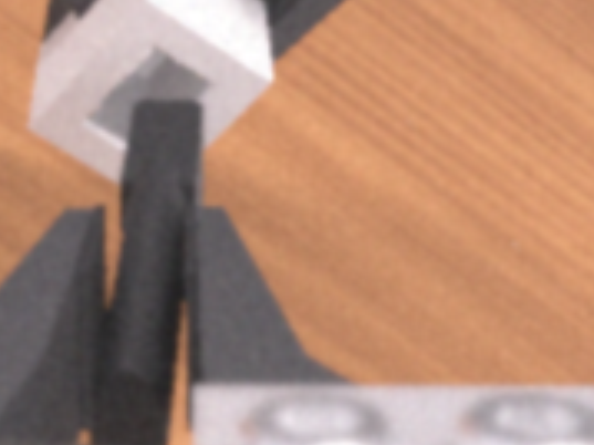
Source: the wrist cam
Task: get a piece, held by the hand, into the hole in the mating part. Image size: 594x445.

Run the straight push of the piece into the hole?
Not yet. Swing the piece's back end 4.7° right and 4.0° farther from the camera, pivoting on its tip. Turn it 38.8° clockwise, as seen from its back end. Shift the piece 3.0 mm left and 3.8 mm closer to the camera. Then push it straight in.
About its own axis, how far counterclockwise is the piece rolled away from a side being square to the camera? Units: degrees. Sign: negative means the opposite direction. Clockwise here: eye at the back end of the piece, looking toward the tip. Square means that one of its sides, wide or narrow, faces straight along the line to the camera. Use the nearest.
+7.6
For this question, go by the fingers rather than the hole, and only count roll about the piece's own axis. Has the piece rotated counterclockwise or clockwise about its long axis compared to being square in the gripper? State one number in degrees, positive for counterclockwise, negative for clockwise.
-0.2
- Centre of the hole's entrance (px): [148, 105]
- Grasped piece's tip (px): [172, 133]
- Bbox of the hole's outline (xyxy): [86, 49, 211, 157]
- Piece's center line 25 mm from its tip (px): [154, 261]
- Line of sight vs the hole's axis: 36.8°
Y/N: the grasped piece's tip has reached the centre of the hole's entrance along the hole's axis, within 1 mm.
Yes
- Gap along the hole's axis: 0.8 mm
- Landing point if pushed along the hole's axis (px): [172, 129]
